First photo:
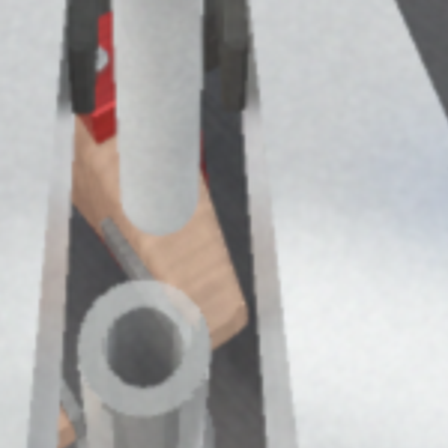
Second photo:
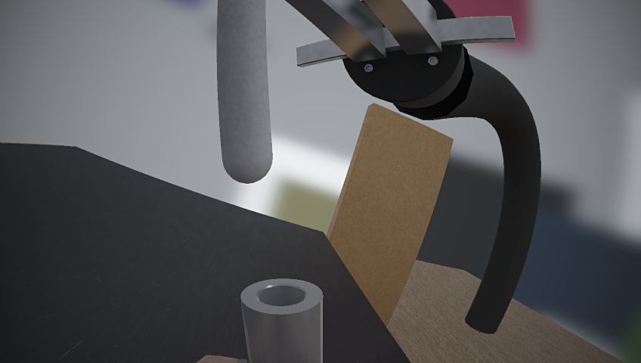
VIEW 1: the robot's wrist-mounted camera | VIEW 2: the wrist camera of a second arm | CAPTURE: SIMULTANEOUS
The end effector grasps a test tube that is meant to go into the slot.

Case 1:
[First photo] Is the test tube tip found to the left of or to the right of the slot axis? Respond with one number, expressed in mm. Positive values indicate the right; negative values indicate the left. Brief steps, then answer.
Leading end at (159, 216), slot at (144, 345)
Gap along the axis ≈ 21.0 mm
Pushed straight in, it lands at (158, 300)
Its miss has a component of 14.4 px to the right
Scale that way ≈ 8.49 px/mm
Offset = 14.4 / 8.49 = 1.7 mm
=> 1.7
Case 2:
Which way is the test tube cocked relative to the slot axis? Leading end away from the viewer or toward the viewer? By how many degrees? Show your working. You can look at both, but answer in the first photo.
Leading end at (159, 216)
30 mm back along its center line: (157, 21)
If it were straight, that would be at (161, 57)
The difference has a component of 38.5 px away from the viewer
At about 9.24 px/mm, that's 38.5 / 9.24 = 4.2 mm
Its tail end leans asin(4.2 / 30) = 8° that way, so its leading end points toward the viewer
=> 8 degrees toward
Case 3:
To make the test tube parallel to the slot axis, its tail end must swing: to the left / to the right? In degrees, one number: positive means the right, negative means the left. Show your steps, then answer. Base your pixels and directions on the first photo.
Leading end at (159, 216)
30 mm back along its center line: (157, 21)
If it were straight, that would be at (161, 57)
The difference has a component of 3.8 px to the left
At about 10.98 px/mm, that's 3.8 / 10.98 = 0.3 mm
Its tail end leans asin(0.3 / 30) = 1° that way, so its leading end points to the right
=> 1
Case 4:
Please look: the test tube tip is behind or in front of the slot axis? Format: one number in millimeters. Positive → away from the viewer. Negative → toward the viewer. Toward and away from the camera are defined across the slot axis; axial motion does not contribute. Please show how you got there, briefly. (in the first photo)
The first photo: leading end at (159, 216), slot at (144, 345)
The second photo: leading end at (249, 182), slot at (281, 294)
Let g be the gap along the axis, d the offset away from the first photo's camera, and s the offset to the right in the first photo
s ≈ 1.7 mm
In the first photo it looks 12.5 mm out along the axis: 0.36 g + 0.93 d - 0.01 s = 12.5
In the second photo it looks 17.6 mm out along the axis: 0.9 g - 0.33 d + 0.29 s = 17.6
Solving: g = 21.0 mm, d = 5.3 mm
=> 5.3
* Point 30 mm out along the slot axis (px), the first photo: (143, 223)
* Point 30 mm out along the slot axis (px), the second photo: (278, 130)
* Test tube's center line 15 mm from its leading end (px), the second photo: (242, 90)
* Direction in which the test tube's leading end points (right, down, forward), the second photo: [0.06, 0.98, 0.17]
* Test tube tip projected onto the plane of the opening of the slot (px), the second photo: (255, 301)
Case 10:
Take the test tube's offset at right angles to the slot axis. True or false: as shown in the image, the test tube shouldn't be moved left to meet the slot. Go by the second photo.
True
